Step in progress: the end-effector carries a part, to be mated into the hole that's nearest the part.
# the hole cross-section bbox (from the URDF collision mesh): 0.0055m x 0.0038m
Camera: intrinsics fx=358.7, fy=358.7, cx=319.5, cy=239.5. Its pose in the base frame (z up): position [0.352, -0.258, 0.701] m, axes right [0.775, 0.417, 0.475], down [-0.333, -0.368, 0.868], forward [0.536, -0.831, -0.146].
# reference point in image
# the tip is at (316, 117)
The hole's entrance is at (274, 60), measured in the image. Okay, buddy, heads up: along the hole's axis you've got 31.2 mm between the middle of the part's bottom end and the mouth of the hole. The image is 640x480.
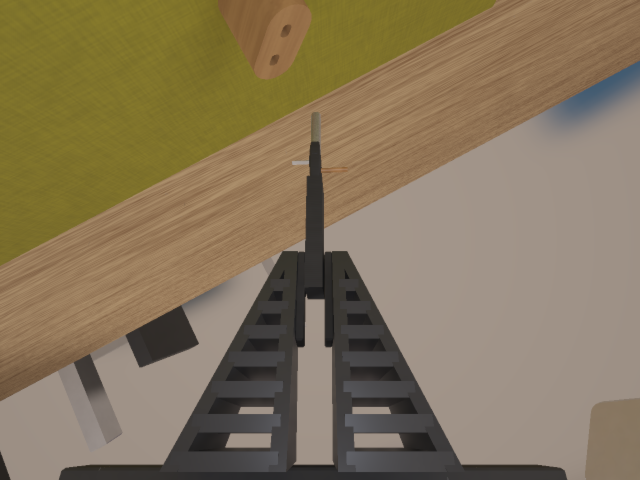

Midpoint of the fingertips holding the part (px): (315, 258)
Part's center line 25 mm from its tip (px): (315, 168)
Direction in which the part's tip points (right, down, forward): [0.00, -0.88, 0.48]
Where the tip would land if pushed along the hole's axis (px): (278, 51)
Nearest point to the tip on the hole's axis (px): (311, 124)

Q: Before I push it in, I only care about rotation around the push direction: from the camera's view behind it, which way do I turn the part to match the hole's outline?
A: Clockwise

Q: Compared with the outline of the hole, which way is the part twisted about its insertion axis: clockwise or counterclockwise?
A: It's twisted counterclockwise.

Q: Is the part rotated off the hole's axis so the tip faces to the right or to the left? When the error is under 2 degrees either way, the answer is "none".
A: Right

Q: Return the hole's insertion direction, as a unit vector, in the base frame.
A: [0.00, 0.00, -1.00]

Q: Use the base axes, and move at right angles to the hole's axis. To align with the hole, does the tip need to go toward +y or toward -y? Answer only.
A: -y

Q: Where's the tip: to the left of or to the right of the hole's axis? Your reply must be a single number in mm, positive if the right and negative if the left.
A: +3.0

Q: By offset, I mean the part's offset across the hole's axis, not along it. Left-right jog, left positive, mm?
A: 3.0 mm

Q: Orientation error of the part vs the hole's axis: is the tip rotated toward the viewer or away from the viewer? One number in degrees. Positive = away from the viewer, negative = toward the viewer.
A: +27

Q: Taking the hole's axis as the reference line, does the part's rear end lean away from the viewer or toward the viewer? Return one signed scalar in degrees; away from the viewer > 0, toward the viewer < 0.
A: -27

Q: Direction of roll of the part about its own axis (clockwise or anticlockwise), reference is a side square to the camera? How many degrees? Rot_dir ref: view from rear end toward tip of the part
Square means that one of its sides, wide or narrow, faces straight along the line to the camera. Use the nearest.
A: Unclear from this view: probably between 10 degrees clockwise and 18 degrees anticlockwise. I'd look again from closer, or from another side.

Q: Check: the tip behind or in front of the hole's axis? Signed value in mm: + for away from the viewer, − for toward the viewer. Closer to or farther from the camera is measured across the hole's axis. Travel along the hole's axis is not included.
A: -2.9

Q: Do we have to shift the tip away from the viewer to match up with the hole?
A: Yes

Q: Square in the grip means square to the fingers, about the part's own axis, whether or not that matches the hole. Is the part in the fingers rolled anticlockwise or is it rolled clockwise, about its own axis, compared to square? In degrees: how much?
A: Can't tell exactly from this view: probably between 8 degrees clockwise and 21 degrees anticlockwise. A closer look or another angle would help.

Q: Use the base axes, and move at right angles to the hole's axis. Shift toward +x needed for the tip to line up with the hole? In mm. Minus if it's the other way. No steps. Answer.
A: -0.3

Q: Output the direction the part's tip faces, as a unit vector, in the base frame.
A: [0.55, -0.08, -0.83]
